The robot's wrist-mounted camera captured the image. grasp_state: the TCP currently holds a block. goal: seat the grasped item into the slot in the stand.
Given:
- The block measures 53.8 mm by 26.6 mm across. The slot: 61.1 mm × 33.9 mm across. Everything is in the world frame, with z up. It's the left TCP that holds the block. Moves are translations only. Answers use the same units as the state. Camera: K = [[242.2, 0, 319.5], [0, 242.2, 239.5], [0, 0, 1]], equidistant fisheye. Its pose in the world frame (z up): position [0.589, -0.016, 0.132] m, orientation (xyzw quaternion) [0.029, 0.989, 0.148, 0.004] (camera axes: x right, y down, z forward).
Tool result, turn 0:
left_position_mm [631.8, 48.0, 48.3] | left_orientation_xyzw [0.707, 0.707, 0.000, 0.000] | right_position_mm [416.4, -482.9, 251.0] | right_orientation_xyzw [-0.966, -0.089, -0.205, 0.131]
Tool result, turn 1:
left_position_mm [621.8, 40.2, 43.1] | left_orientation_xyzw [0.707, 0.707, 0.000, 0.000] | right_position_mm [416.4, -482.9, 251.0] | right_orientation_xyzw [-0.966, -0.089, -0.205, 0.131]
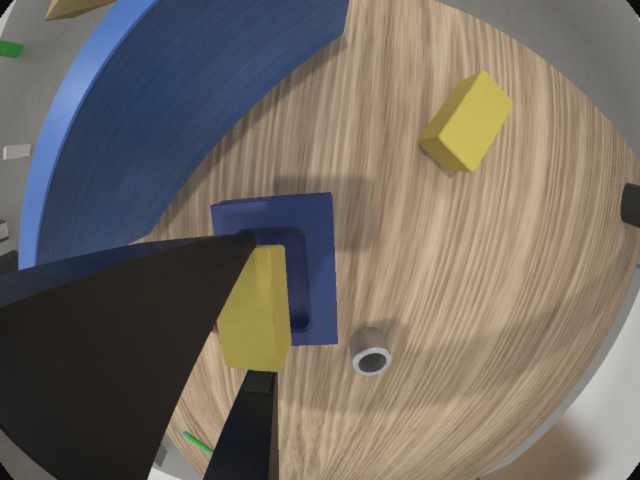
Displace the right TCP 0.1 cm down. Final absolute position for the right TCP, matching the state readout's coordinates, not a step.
[416.4, -482.9, 250.0]
